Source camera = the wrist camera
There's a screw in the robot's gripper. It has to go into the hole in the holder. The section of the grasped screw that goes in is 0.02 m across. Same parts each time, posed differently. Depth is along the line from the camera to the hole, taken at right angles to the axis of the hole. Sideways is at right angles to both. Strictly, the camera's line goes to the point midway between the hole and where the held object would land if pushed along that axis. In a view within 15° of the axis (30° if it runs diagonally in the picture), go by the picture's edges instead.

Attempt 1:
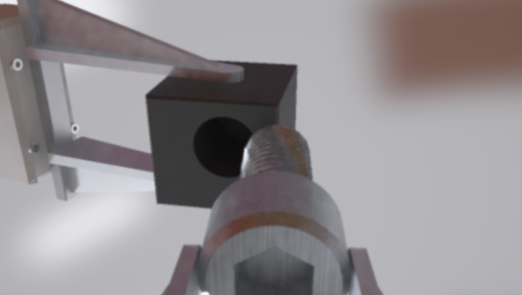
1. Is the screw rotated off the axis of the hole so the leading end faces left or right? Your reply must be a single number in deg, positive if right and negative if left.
-7
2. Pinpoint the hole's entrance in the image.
(225, 148)

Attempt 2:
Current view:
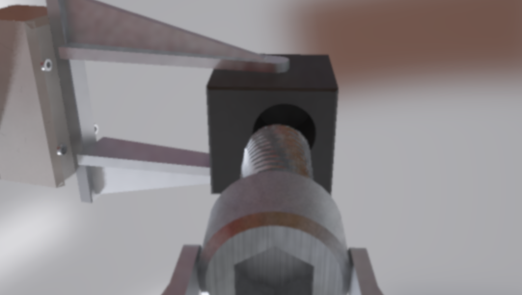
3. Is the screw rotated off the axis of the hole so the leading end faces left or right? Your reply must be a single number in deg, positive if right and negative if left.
0
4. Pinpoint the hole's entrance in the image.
(284, 134)

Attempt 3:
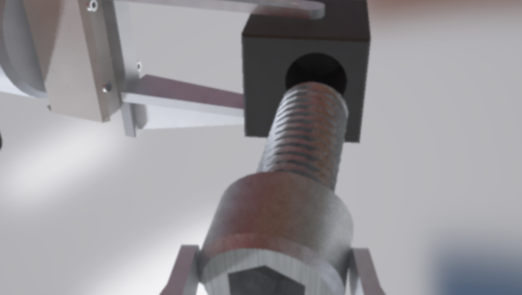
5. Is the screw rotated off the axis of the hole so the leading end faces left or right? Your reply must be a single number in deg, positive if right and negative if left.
5
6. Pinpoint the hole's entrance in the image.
(315, 82)

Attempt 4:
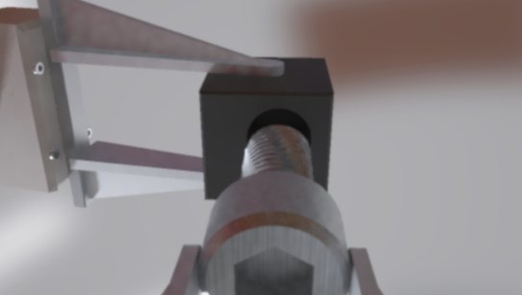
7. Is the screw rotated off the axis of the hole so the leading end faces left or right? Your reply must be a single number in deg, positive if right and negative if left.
0
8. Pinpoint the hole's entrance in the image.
(278, 139)

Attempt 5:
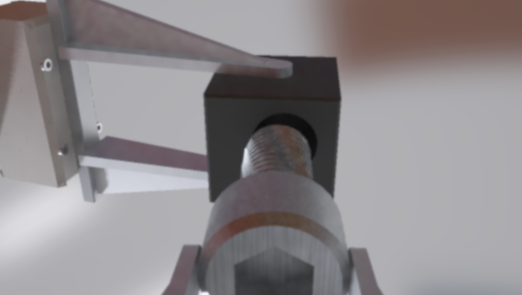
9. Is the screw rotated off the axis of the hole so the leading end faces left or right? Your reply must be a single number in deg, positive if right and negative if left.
-3
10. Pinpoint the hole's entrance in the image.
(284, 144)

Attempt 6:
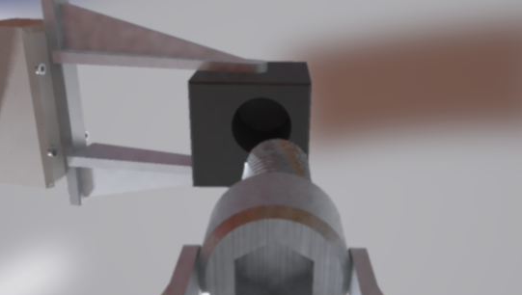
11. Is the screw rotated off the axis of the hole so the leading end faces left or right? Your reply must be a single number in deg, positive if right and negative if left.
0
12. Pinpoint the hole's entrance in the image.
(261, 127)

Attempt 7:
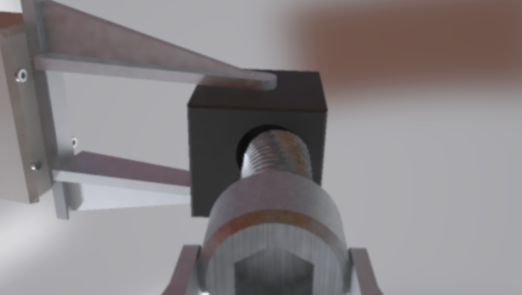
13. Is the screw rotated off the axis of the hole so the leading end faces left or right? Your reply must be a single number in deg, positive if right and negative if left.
0
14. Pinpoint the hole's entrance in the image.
(269, 156)
